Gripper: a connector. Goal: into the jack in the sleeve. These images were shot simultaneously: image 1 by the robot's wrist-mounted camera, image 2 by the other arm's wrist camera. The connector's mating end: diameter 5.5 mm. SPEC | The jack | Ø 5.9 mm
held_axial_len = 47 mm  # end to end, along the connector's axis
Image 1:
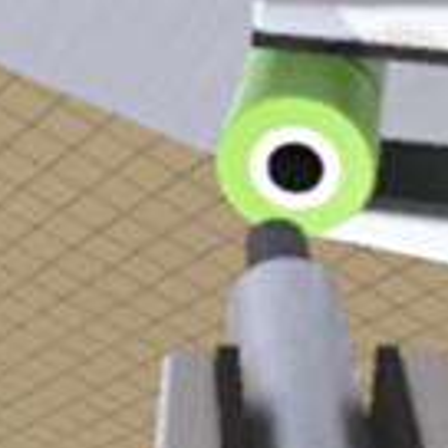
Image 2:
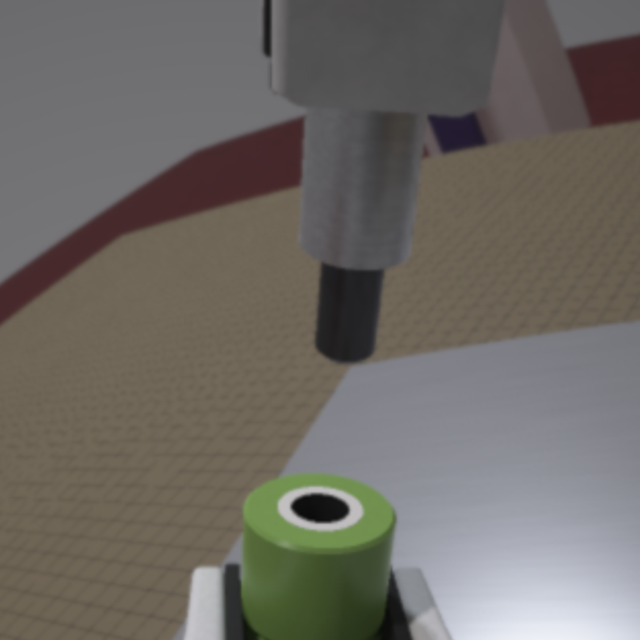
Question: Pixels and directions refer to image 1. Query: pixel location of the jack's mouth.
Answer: (295, 168)
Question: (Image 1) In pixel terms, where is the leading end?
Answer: (275, 240)
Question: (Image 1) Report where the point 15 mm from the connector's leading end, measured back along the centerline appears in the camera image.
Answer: (289, 337)
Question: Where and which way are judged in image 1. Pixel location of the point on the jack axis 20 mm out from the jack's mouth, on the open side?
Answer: (269, 273)
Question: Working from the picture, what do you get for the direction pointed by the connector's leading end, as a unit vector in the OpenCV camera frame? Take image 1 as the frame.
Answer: [0.01, -0.57, 0.82]
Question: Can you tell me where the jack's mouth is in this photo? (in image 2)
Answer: (320, 508)
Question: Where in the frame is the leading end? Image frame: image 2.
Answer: (344, 353)
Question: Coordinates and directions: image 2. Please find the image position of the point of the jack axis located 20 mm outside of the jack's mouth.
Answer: (333, 316)
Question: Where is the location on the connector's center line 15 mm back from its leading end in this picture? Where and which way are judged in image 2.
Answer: (358, 201)
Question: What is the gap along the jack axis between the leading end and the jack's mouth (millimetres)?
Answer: 16.4 mm
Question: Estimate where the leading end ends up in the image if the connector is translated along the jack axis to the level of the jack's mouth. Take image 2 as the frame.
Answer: (332, 508)
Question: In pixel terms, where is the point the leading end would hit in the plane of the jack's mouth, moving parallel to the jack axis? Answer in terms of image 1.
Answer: (296, 156)
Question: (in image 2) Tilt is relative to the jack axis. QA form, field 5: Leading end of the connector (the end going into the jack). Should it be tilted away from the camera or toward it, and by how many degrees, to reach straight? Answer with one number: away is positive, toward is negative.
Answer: -11°
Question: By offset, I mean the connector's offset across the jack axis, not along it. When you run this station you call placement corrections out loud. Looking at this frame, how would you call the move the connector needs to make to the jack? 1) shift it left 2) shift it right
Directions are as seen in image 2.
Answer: 1
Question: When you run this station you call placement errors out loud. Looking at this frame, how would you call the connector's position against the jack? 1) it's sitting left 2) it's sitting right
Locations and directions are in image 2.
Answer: 2
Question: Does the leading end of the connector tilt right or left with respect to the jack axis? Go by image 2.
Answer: left
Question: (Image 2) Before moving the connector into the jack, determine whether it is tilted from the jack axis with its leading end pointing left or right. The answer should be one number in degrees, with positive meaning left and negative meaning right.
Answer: +2
